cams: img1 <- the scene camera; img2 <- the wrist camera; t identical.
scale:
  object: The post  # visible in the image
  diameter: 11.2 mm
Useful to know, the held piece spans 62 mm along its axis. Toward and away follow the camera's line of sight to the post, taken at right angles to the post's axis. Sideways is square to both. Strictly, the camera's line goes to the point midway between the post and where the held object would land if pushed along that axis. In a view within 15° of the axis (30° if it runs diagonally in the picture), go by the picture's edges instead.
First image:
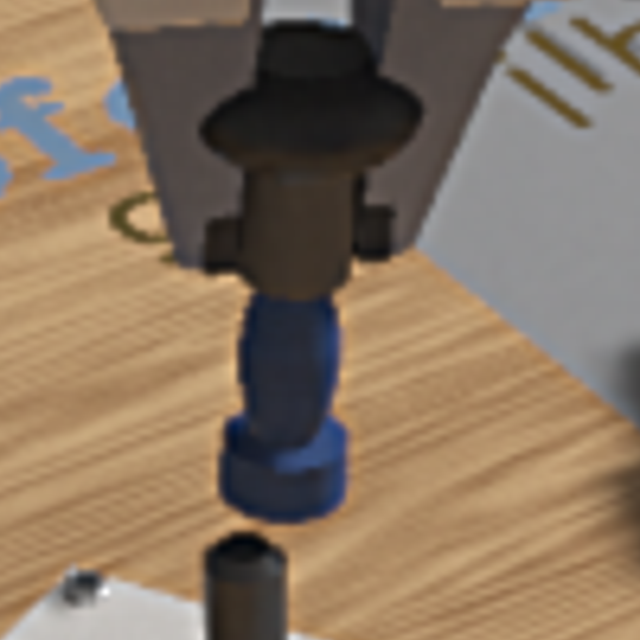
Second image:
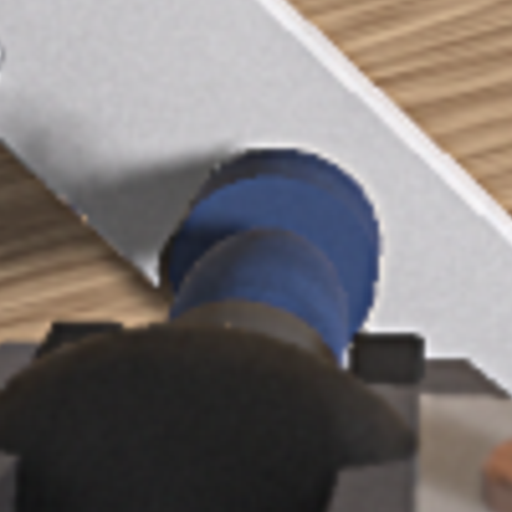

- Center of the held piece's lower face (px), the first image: [282, 492]
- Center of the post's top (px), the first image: [243, 546]
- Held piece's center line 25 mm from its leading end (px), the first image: [291, 320]
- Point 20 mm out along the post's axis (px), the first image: [238, 415]
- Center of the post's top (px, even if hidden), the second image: [213, 285]
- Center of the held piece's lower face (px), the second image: [282, 241]
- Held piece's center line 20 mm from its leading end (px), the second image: [258, 332]
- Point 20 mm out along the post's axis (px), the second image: [160, 386]
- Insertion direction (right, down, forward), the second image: [0.10, -0.29, 0.95]
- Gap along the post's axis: 0.003 m
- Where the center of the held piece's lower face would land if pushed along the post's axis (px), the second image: [289, 227]
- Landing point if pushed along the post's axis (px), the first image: [282, 513]

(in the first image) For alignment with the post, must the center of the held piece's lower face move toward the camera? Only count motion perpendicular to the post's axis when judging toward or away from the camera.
Yes

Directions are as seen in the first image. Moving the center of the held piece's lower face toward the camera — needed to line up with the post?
Yes

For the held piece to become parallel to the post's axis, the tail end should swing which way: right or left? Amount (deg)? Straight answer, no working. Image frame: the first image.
3.9 degrees left

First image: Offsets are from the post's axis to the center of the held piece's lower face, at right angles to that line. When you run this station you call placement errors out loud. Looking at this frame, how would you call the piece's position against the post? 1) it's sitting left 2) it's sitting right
2

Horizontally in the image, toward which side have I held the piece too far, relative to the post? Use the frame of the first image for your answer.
The right.

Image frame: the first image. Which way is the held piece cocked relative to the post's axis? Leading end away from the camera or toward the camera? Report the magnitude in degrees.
3.0 degrees toward

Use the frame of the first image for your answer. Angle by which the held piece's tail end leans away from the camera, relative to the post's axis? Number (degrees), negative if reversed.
3.0

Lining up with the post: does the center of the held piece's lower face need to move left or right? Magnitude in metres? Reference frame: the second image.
0.004 m left

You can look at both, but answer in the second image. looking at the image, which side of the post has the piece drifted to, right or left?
right
